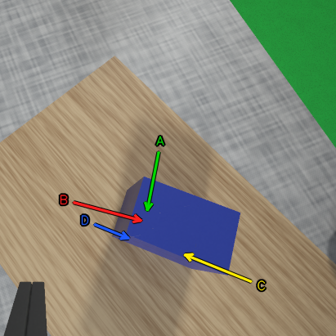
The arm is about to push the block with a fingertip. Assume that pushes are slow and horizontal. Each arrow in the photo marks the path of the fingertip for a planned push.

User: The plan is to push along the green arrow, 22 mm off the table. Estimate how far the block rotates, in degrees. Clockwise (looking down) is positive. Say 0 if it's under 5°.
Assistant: -37
